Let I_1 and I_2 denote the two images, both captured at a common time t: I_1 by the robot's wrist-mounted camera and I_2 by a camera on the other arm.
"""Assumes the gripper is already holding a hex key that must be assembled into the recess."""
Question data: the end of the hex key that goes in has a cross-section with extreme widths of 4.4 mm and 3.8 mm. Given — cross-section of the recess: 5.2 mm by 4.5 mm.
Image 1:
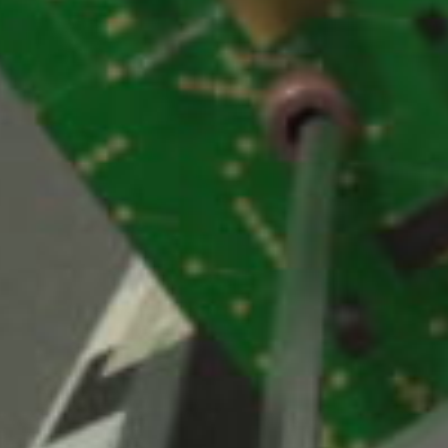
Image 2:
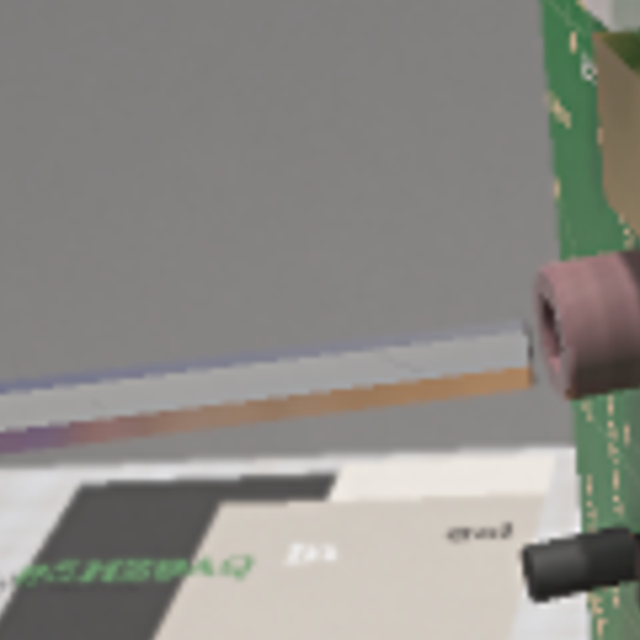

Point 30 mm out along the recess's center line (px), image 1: (344, 238)
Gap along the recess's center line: 1 mm
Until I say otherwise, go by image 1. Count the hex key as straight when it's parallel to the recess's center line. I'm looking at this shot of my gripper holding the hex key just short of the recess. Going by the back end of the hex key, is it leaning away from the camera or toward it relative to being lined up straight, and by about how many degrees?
Away from the camera, 3°
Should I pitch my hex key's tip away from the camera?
Yes.
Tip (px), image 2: (531, 353)
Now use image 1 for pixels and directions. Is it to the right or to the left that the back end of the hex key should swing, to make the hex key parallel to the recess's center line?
Right
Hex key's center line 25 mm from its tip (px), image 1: (309, 254)
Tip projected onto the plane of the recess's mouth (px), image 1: (320, 129)
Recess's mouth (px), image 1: (309, 128)
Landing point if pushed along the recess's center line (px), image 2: (554, 349)
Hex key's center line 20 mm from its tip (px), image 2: (201, 393)
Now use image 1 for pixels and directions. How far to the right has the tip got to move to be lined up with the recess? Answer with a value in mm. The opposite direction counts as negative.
-1
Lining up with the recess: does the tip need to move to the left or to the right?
Left
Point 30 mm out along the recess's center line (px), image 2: (52, 426)
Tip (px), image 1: (321, 134)
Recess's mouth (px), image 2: (550, 334)
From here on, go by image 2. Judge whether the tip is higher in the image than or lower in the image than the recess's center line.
Lower
